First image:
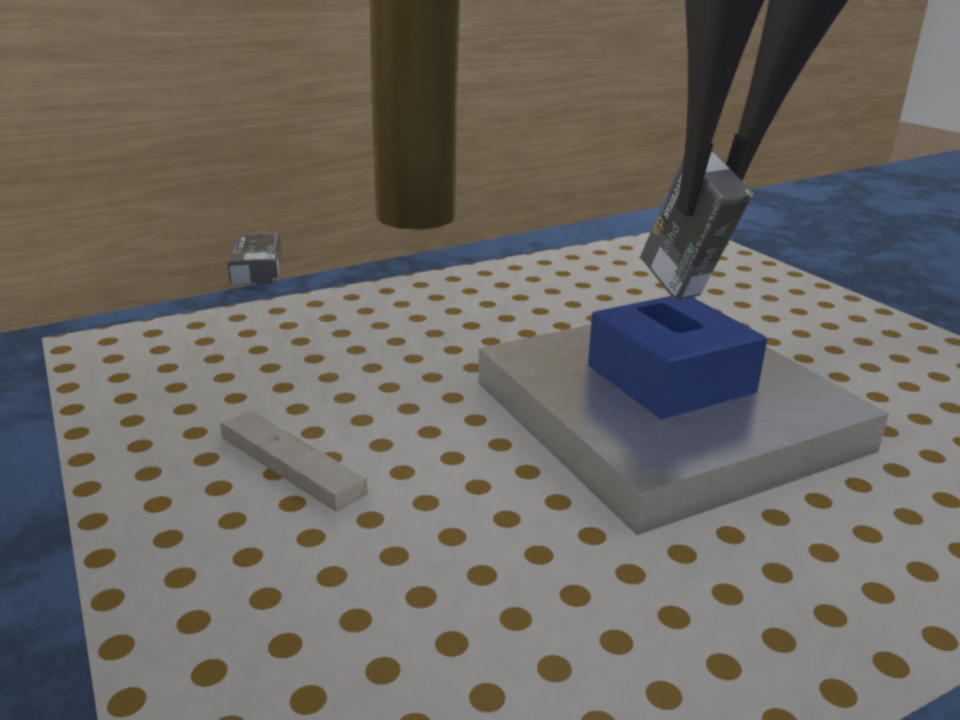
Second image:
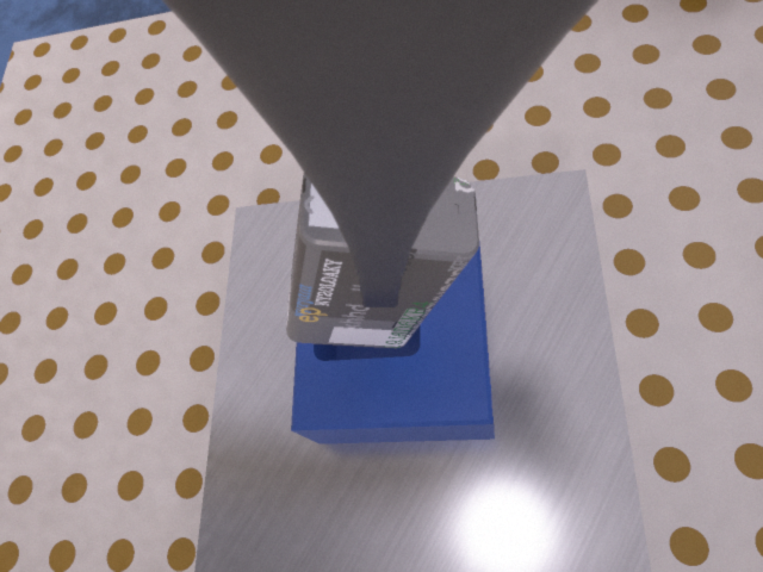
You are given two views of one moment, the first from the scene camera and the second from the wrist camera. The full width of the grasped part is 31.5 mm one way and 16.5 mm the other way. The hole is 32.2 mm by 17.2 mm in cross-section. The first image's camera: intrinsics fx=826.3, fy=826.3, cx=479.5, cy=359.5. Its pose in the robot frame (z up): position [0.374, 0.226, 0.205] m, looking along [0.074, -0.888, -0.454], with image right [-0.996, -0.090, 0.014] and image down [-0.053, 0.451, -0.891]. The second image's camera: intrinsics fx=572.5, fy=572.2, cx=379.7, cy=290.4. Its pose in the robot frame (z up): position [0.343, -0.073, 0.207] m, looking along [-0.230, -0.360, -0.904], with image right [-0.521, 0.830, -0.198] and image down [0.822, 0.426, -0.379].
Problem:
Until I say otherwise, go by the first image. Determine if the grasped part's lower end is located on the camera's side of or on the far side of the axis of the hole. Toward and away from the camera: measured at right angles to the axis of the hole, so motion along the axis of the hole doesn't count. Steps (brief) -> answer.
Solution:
The first image: bottom at (669, 275), hole at (669, 317)
The second image: bottom at (348, 316), hole at (366, 330)
Let g be the gap along the axis, d the offset away from the first image's camera, and s the offset to the right in the first image
s ≈ -2.3 mm
In the first image it looks 18.9 mm out along the axis: 0.92 g + 0.39 d = 18.9
In the second image it looks 5.9 mm out along the axis: 0.38 g + 0.89 d + 0.25 s = 5.9
Solving: g = 21.3 mm, d = -1.8 mm
Answer: camera's side
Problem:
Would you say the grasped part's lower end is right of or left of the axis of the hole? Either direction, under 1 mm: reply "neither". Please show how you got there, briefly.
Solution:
Bottom at (669, 275), hole at (669, 317)
Gap along the axis ≈ 21.5 mm
Pushed straight in, it lands at (664, 318)
Its miss has a component of 5.0 px left
Scale that way ≈ 2.2 px/mm
Offset = 5.0 / 2.2 = 2.3 mm
Answer: left
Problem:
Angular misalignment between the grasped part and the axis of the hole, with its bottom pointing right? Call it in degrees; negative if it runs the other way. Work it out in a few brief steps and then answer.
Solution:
Bottom at (669, 275)
50 mm back along its center line: (713, 184)
If it were straight, that would be at (683, 165)
The difference has a component of 31.2 px right
At about 2.46 px/mm, that's 31.2 / 2.46 = 12.7 mm
Its rear end leans asin(12.7 / 50) = 15° that way, so its bottom points left
Answer: -15
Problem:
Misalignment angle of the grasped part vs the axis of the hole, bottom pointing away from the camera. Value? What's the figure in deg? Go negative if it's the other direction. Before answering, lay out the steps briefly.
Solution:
If it were straight, the grasped part would be seen about 70° from end-on
It's seen about 54° from end-on
Its rear end leans 70 - 54 = 16° towards the camera, so its bottom points away from the camera
Answer: +16
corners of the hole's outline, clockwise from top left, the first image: (633, 308), (662, 302), (707, 327), (677, 334)
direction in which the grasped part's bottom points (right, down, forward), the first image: [-0.19, 0.67, 0.72]
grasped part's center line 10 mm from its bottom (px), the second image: (353, 302)
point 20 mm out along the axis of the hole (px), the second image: (349, 307)
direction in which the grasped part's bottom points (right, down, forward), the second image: [-0.19, 0.38, 0.90]
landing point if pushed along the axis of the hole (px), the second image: (366, 340)
